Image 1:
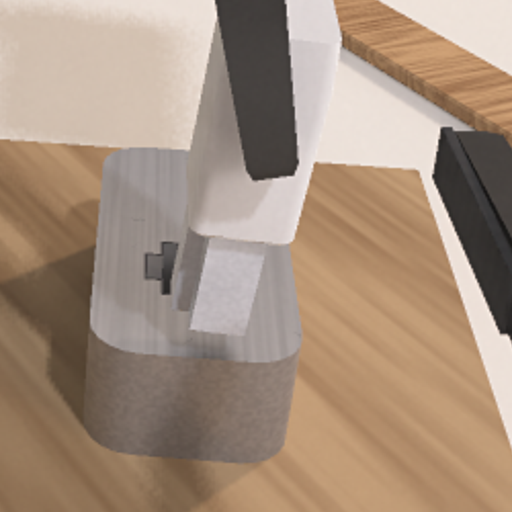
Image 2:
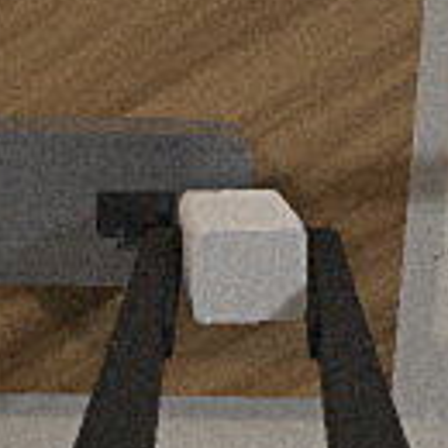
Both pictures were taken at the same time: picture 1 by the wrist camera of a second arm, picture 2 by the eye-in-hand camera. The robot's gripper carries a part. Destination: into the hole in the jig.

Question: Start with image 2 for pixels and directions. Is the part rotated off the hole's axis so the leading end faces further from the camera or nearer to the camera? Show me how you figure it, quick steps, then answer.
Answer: Leading end at (222, 210)
30 mm back along its center line: (240, 254)
If it were straight, that would be at (219, 270)
The difference has a component of 19.8 px nearer to the camera
At about 7.27 px/mm, that's 19.8 / 7.27 = 2.7 mm
Its back end leans asin(2.7 / 30) = 5° that way, so its leading end points further from the camera
So: Further
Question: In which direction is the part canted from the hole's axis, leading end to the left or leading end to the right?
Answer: Left
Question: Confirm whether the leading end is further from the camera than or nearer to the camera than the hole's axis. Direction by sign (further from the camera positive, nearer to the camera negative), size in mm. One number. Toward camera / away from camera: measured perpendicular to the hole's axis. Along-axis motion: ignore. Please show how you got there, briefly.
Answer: Image 2: leading end at (222, 210), hole at (135, 214)
Image 1: leading end at (214, 303), hole at (190, 269)
Let g be the gap along the axis, d the offset away from image 2's camera, and s the offset to the right in image 2
s ≈ 13.9 mm
In image 2 it looks -6.1 mm out along the axis: 0.29 g + 0.94 d - 0.16 s = -6.1
In image 1 it looks -3.8 mm out along the axis: 0.84 g + 0.09 d - 0.53 s = -3.8
Solving: g = 4.8 mm, d = -5.6 mm
So: -5.6
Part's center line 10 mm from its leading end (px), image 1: (229, 239)
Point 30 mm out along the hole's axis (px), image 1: (213, 65)
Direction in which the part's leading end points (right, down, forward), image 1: [-0.11, 0.80, 0.58]
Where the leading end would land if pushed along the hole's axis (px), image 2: (223, 202)
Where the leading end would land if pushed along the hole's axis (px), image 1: (210, 335)
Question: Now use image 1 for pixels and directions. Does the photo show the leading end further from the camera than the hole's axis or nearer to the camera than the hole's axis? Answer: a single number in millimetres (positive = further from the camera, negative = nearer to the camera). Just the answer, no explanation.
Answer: -14.6
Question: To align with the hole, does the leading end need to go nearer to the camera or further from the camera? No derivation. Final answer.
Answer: Further
